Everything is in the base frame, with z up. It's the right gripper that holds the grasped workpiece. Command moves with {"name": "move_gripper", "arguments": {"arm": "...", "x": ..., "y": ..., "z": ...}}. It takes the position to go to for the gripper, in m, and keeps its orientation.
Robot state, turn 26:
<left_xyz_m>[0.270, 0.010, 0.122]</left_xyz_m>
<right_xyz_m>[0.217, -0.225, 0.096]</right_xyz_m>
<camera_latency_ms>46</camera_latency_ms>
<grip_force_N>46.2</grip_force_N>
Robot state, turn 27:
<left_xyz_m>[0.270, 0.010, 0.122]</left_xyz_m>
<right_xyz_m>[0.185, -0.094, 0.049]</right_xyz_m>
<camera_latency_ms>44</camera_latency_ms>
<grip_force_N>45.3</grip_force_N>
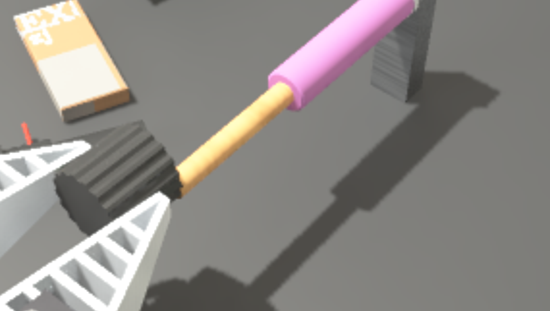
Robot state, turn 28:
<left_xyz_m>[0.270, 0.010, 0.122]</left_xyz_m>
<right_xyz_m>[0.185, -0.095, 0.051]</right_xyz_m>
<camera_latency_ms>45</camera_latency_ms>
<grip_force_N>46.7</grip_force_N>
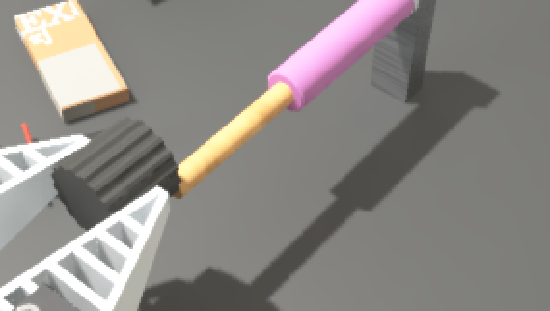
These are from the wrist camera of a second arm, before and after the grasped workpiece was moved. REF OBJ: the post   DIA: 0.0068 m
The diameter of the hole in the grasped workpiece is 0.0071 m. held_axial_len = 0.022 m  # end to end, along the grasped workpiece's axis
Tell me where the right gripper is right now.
[0.185, -0.095, 0.051]
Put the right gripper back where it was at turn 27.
{"name": "move_gripper", "arguments": {"arm": "right", "x": 0.185, "y": -0.094, "z": 0.049}}
